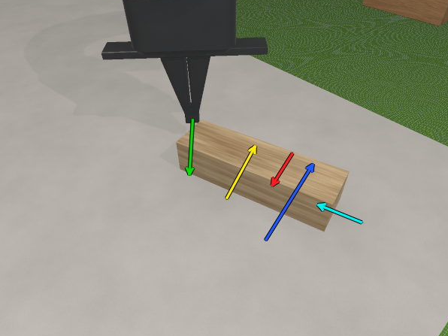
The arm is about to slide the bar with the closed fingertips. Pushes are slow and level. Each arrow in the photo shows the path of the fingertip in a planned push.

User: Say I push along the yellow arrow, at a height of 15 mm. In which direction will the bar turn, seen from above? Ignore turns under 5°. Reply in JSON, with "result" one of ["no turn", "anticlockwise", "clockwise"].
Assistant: {"result": "clockwise"}
